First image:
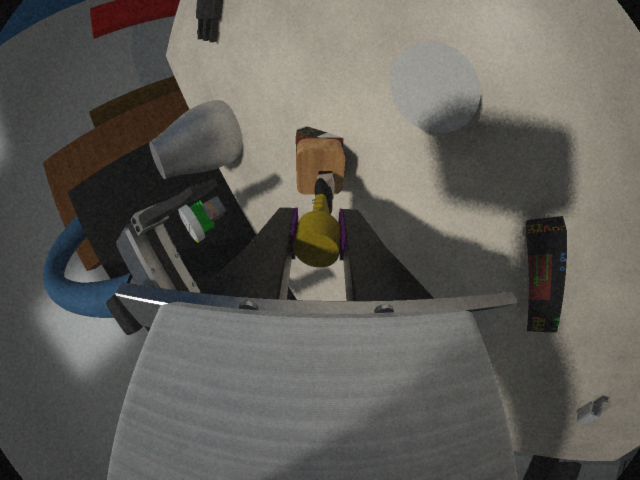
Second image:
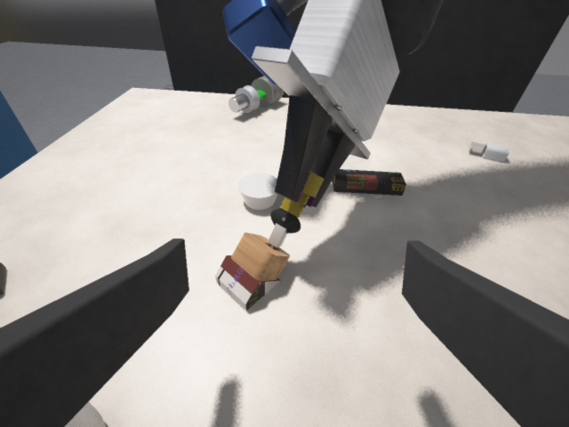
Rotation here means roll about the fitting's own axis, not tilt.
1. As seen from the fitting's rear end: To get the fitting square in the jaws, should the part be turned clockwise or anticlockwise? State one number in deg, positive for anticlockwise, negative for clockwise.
-13.4
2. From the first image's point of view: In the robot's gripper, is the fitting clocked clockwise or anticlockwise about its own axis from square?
Anticlockwise
